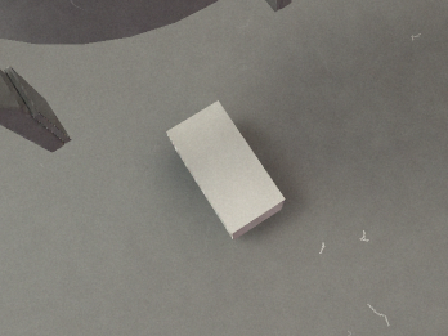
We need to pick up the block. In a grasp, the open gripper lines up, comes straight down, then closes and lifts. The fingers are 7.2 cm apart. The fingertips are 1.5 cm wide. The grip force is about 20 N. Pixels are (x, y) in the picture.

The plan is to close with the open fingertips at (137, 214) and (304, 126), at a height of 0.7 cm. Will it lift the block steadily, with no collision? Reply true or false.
true
